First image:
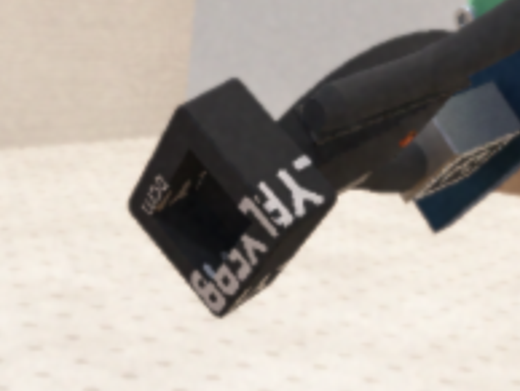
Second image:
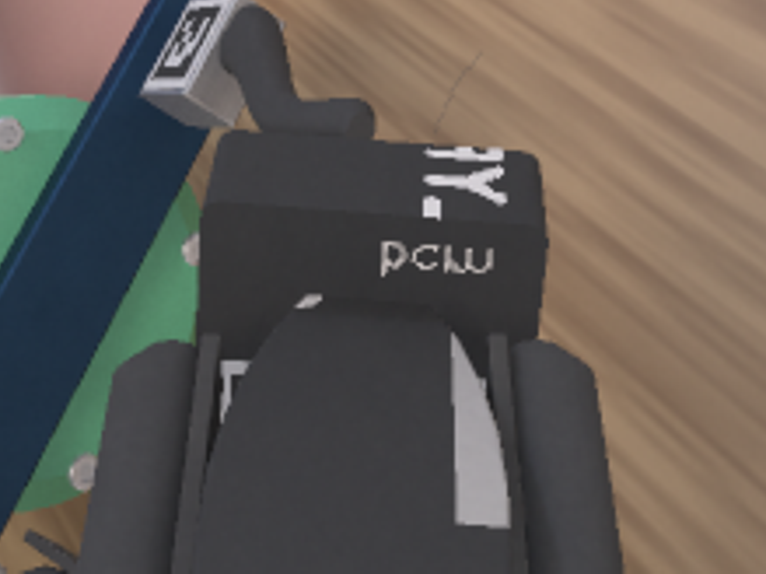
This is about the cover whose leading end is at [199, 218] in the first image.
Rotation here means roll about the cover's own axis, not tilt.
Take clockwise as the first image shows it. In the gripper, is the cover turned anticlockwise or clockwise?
anticlockwise
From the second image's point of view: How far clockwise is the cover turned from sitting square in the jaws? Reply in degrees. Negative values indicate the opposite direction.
4
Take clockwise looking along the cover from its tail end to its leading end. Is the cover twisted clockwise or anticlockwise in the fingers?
clockwise
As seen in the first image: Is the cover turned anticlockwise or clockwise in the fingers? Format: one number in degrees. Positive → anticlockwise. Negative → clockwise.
4
